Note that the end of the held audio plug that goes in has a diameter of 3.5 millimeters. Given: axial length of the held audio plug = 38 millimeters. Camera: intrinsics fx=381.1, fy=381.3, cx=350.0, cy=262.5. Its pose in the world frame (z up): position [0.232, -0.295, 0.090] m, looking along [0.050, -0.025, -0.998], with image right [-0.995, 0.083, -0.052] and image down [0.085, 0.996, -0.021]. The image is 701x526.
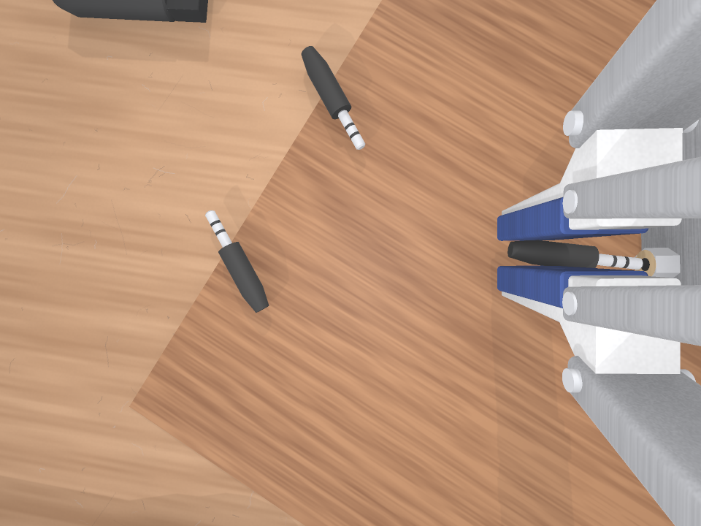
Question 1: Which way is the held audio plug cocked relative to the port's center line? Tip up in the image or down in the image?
Down
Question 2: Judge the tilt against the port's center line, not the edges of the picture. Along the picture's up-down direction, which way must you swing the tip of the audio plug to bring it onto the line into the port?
Upward
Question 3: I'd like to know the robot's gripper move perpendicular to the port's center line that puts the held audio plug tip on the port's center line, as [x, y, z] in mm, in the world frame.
[0.0, 0.1, -0.1]
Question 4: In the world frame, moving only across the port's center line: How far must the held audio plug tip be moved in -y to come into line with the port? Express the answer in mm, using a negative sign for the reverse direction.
-0.1
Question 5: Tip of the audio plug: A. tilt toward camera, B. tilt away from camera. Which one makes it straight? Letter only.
B
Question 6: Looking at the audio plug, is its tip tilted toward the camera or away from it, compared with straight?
toward
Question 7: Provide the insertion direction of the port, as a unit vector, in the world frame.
[-1.00, 0.08, 0.00]
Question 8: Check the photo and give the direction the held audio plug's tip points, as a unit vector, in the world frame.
[-0.98, 0.20, 0.03]
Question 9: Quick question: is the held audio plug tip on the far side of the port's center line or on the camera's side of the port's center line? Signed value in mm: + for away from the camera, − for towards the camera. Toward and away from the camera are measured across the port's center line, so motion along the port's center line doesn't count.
-0.1
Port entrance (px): (645, 264)
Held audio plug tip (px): (640, 264)
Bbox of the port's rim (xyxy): [640, 257, 649, 271]
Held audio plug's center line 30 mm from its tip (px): (537, 252)
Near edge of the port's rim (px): (649, 264)
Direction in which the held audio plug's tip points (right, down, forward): [0.99, 0.12, -0.09]
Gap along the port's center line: 1.4 mm
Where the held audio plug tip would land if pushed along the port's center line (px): (645, 264)
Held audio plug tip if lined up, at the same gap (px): (640, 264)
